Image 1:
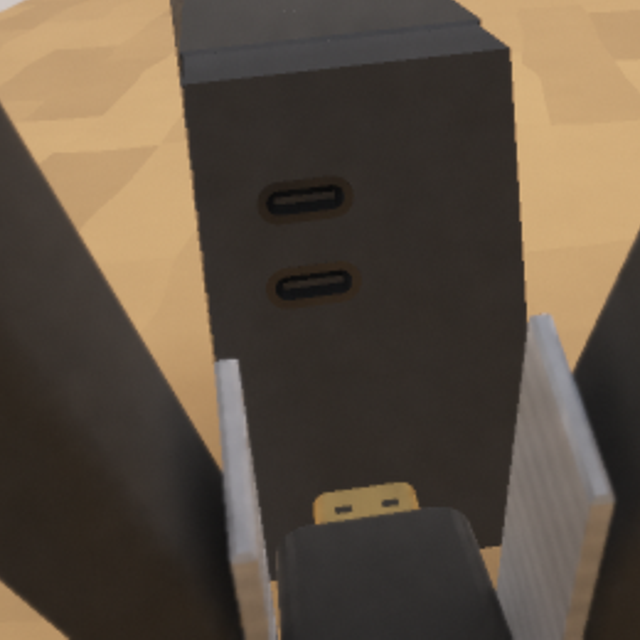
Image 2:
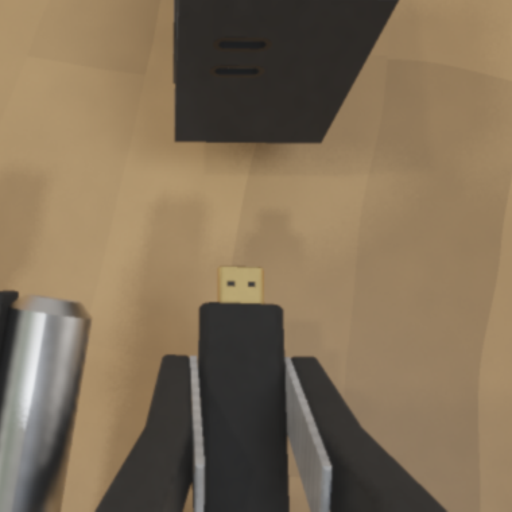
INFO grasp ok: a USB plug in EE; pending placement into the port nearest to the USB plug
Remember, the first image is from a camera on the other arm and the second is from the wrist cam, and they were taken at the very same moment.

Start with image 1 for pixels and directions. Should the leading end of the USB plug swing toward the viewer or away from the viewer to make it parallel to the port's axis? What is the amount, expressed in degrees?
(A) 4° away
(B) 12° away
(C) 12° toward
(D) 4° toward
D
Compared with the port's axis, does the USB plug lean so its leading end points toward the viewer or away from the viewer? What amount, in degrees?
away, 4°
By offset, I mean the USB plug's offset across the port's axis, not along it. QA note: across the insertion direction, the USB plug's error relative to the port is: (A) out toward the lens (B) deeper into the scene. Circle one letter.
B
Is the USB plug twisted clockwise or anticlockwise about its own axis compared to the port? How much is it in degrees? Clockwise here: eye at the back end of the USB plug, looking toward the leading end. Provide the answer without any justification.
anticlockwise, 1°
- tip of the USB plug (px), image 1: [364, 500]
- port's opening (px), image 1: [314, 285]
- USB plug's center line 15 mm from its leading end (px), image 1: [387, 607]
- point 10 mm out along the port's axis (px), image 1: [323, 321]
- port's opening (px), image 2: [236, 71]
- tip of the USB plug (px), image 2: [240, 267]
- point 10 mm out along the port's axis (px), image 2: [238, 118]
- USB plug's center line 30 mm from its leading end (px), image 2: [242, 444]
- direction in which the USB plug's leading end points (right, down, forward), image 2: [0.04, -0.92, 0.39]
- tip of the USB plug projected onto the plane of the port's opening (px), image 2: [236, 79]
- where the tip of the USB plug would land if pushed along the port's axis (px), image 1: [318, 313]
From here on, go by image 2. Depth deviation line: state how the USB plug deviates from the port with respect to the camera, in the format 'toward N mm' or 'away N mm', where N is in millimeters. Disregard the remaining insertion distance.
away 3 mm
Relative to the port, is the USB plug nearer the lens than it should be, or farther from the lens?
Farther
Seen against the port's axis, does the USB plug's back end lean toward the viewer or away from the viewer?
toward
